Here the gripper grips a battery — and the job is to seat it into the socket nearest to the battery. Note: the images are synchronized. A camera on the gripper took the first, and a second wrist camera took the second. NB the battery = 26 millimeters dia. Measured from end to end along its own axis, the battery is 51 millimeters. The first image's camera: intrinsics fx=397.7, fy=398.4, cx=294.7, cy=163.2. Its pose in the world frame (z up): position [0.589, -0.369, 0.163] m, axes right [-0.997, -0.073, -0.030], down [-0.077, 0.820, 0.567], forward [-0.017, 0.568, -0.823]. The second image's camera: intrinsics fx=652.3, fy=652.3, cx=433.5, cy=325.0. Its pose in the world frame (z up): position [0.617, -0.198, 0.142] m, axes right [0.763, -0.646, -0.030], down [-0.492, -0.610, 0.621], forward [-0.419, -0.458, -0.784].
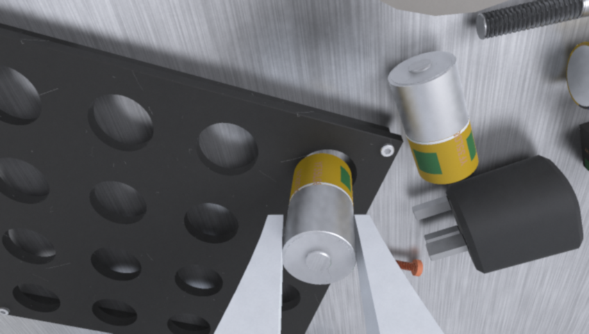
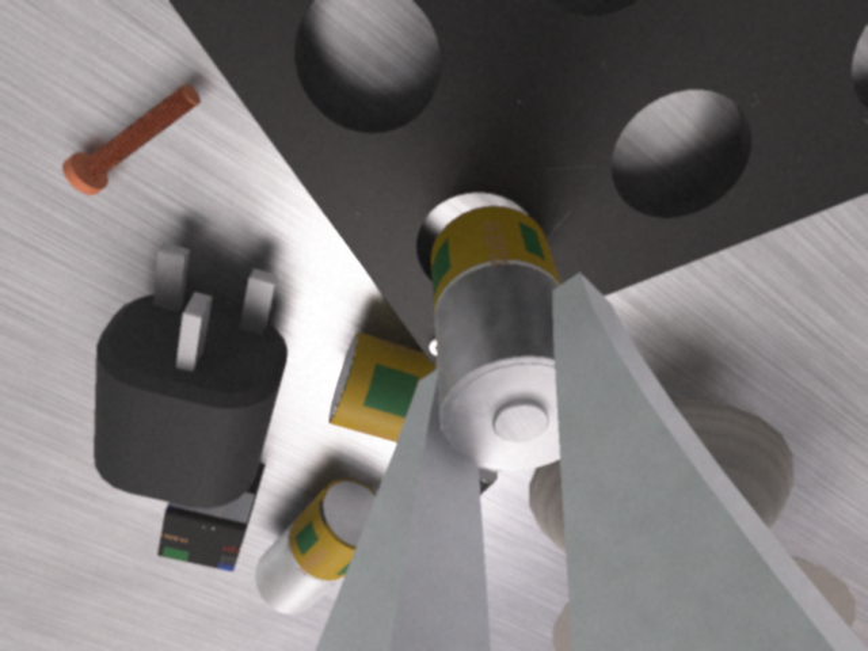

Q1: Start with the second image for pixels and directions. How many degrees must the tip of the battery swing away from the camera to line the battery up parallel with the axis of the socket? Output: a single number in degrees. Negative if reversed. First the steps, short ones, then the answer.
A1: Tip at [489, 257]
50 mm back along its center line: [520, 418]
If it were straight, that would be at [500, 422]
The difference has a component of 2.5 px toward the camera
At about 4.26 px/mm, that's 2.5 / 4.26 = 0.6 mm
Its back end leans asin(0.6 / 50) = 1° that way, so its tip points away from the camera
=> -1

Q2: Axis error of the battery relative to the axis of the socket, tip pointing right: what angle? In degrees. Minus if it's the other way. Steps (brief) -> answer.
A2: Tip at [489, 257]
50 mm back along its center line: [520, 418]
If it were straight, that would be at [500, 422]
The difference has a component of 19.6 px right
At about 6.18 px/mm, that's 19.6 / 6.18 = 3.2 mm
Its back end leans asin(3.2 / 50) = 4° that way, so its tip points left
=> -4

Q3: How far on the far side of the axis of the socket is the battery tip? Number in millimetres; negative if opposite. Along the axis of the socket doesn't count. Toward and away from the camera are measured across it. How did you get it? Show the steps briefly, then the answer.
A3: The second image: tip at [489, 257], socket at [476, 248]
The first image: tip at [322, 177], socket at [326, 175]
Let g be the gap along the axis, d the offset away from the second image's camera, and s the offset to the right in the second image
s ≈ 2.7 mm
In the second image it looks 2.1 mm out along the axis: 0.53 g + 0.85 d - 0.01 s = 2.1
In the first image it looks 0.9 mm out along the axis: 0.59 g - 0.58 d - 0.57 s = 0.9
Solving: g = 4.1 mm, d = 0.0 mm
=> 0.0

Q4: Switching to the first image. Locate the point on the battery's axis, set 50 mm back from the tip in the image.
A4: [318, 259]

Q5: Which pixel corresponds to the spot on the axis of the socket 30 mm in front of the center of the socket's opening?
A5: [329, 219]

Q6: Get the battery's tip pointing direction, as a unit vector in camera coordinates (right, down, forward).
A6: [0.09, -0.54, 0.84]

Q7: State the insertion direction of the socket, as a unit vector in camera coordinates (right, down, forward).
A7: [0.03, -0.57, 0.82]

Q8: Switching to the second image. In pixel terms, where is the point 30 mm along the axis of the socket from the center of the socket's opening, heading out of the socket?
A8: [480, 331]

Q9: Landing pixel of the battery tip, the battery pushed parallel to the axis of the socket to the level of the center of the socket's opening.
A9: [488, 247]

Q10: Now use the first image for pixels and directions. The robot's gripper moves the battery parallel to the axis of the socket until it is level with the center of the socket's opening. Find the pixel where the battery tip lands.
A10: [322, 172]

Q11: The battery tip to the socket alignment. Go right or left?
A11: right

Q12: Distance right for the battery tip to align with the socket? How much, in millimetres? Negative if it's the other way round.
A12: 2.0

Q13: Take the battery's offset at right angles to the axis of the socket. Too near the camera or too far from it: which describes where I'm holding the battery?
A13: Too near the camera.

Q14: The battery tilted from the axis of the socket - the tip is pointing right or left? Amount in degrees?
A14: right, 3°

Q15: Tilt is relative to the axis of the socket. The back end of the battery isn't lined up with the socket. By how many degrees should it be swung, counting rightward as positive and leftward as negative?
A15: +3°
